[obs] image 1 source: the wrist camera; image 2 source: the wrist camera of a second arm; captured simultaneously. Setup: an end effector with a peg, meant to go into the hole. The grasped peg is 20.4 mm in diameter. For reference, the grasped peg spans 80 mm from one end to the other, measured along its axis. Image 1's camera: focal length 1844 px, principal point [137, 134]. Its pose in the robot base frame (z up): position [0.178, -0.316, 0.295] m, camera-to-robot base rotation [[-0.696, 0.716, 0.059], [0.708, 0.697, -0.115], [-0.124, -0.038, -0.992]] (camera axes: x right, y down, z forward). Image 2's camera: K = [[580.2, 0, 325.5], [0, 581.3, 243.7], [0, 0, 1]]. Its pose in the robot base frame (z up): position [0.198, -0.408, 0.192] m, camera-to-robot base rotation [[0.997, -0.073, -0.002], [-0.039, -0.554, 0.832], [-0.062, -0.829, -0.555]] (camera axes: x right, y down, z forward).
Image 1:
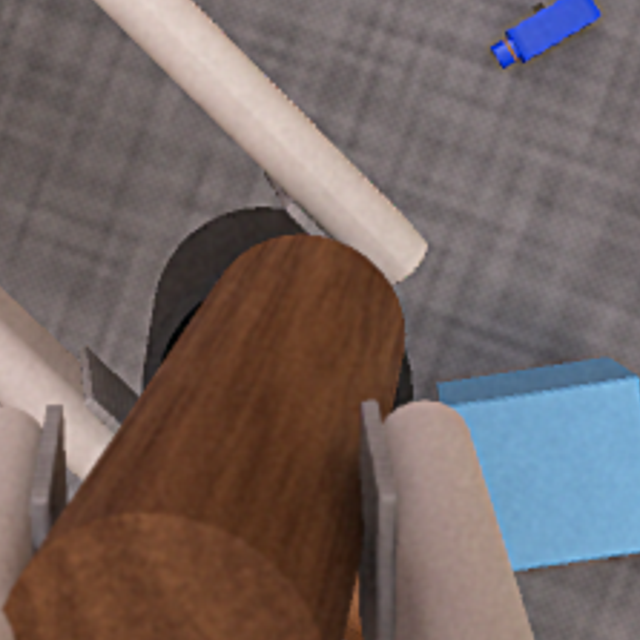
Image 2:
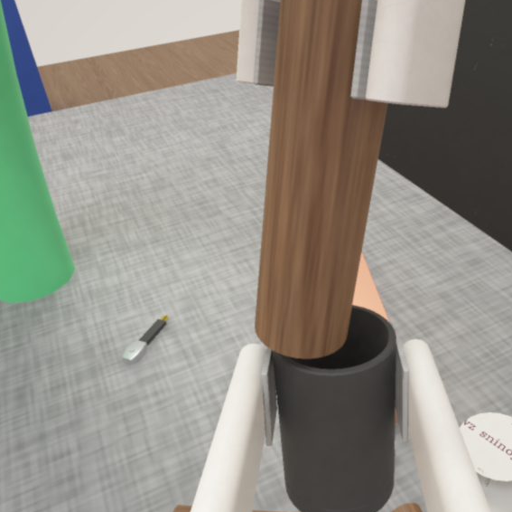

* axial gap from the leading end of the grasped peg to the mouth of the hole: 5 mm
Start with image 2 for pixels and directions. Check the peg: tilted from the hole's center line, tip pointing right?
no
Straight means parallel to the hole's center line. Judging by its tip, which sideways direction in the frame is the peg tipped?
Left
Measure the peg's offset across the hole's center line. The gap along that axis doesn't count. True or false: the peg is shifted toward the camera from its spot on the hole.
True
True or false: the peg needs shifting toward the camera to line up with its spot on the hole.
False
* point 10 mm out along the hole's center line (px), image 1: [280, 416]
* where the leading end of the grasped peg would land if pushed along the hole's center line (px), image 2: [302, 345]
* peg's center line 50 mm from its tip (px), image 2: [329, 103]
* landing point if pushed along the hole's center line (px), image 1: [302, 324]
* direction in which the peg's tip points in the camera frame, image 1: [0.20, -0.15, 0.97]
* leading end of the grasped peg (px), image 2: [301, 327]
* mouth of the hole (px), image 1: [277, 394]
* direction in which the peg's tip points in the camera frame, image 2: [-0.12, 0.87, 0.48]
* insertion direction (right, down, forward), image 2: [0.04, 0.90, 0.43]
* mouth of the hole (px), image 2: [333, 335]
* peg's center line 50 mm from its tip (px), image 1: [232, 501]
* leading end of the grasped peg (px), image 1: [304, 332]
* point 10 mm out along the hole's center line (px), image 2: [332, 297]
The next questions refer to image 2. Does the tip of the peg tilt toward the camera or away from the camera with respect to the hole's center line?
away
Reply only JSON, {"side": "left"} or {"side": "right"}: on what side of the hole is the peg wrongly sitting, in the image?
{"side": "left"}
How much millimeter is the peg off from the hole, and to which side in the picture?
7 mm to the left
